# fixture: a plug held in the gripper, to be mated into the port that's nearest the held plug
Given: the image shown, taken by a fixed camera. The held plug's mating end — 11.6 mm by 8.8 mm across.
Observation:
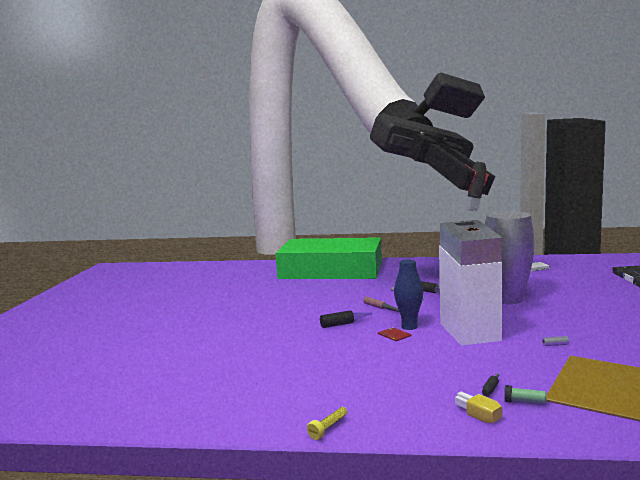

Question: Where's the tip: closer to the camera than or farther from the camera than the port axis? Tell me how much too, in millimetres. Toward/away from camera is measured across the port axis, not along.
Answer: Unclear from this view: somewhere between 6 mm closer and 10 mm farther. I'd look again from closer, or from another side.

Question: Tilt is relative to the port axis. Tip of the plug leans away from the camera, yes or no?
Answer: No

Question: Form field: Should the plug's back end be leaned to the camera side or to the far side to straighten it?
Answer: The back end should be leaned 19° to the camera side.

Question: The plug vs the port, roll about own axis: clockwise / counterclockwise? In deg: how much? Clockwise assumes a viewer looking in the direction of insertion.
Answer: Hard to tell from this view: probably between 12° clockwise and 31° counterclockwise. A closer look or another angle would help.

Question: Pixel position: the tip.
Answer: [471, 210]

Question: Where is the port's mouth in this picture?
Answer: [472, 229]

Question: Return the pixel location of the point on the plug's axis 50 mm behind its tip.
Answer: [479, 165]

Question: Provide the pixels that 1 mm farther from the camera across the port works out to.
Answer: 0.3

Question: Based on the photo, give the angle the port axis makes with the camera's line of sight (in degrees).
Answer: 72°

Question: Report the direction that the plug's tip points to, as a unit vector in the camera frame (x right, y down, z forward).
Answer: [-0.17, 0.98, 0.02]

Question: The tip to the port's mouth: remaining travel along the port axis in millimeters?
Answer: 21 mm

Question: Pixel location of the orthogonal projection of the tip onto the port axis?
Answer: [473, 211]

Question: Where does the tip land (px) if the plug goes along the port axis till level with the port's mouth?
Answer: [471, 228]

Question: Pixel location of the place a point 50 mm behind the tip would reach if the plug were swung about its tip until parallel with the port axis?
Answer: [473, 165]
